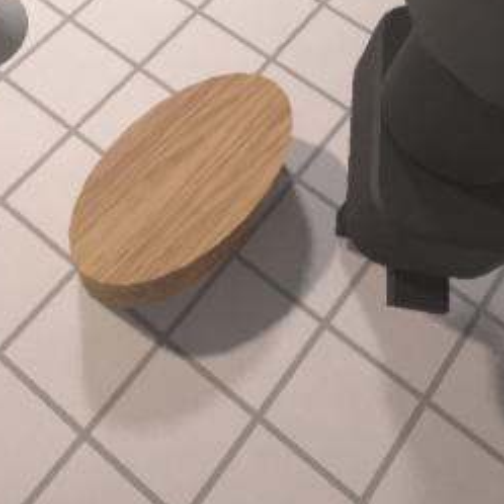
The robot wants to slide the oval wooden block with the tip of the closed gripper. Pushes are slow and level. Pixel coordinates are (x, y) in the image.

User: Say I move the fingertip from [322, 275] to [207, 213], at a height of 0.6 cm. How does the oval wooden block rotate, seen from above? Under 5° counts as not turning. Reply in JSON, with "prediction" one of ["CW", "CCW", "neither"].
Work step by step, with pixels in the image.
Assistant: In the image, it goes mostly left.
The center of mass is at [183, 188]. Projected to the push's height, it's at [182, 199].
The push's line passes through the center of mass.
Pushing left, through the center of mass, slides it with almost no turn.
Answer: {"prediction": "neither"}
